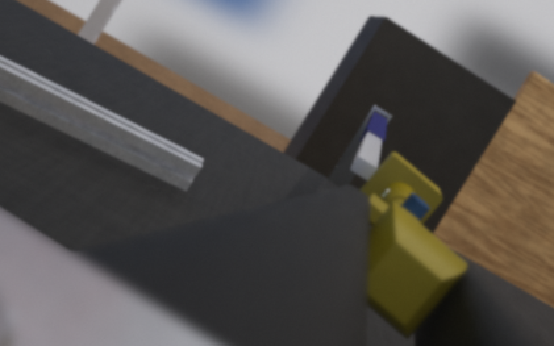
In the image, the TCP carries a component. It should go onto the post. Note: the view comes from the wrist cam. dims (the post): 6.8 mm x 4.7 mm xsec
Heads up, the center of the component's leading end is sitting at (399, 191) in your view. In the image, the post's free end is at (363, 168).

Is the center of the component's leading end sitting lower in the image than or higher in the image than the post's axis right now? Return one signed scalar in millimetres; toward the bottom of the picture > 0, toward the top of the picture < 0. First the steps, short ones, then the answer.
Leading end at (399, 191), post at (363, 168)
Gap along the axis ≈ 0.5 mm
Pushed straight on, it lands at (399, 191)
Its miss has a component of 22.3 px toward the bottom of the picture
Scale that way ≈ 3.35 px/mm
Offset = 22.3 / 3.35 = 6.7 mm
Final answer: 6.7

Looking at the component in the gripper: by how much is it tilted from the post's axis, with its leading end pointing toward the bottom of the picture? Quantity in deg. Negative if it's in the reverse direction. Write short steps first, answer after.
Leading end at (399, 191)
50 mm back along its center line: (400, 240)
If it were straight, that would be at (402, 246)
The difference has a component of 6.7 px toward the top of the picture
At about 4.84 px/mm, that's 6.7 / 4.84 = 1.4 mm
Its rear end leans asin(1.4 / 50) = 2° that way, so its leading end points toward the bottom of the picture
Final answer: 2

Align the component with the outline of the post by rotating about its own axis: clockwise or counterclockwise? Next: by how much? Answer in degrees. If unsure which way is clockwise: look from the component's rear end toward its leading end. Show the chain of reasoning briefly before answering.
Across its leading end, its midline runs from (375, 171) to (423, 212)
Matched to the post, that would run from (373, 174) to (426, 208)
So it's rolled about 8° clockwise
Final answer: 8° counterclockwise

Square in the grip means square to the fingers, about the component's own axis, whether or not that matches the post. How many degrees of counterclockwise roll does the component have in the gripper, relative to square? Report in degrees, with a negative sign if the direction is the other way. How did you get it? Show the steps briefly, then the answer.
Across its leading end, its midline runs from (375, 171) to (423, 212)
Square in the fingers, that would run from (373, 174) to (426, 208)
So it's rolled about 8° clockwise
Final answer: -8

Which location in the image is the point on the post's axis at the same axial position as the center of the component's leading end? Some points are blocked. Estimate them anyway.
(363, 169)

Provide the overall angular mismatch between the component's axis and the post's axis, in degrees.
2

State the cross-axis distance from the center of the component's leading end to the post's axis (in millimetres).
12.6
